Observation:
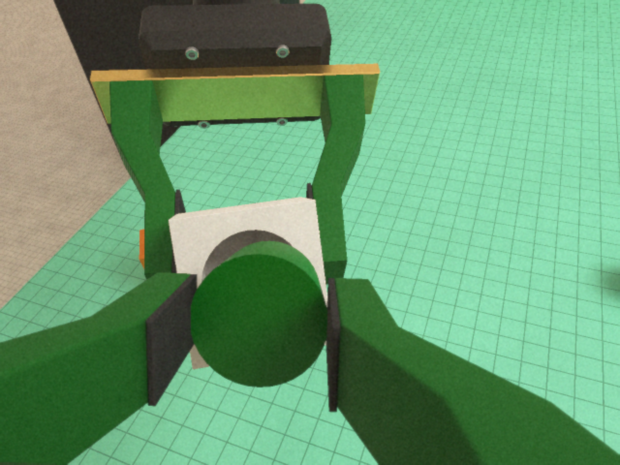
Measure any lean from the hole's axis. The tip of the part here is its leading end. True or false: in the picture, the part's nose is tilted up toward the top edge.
True
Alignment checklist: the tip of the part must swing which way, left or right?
left
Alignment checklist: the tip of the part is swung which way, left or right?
right
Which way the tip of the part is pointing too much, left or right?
It points too much to the right.
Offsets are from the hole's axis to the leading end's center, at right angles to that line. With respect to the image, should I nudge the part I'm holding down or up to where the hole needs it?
up
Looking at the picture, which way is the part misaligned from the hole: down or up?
Down
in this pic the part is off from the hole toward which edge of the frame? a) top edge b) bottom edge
b
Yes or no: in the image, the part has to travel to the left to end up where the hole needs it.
Yes
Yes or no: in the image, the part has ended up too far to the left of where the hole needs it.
No
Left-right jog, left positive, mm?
3 mm
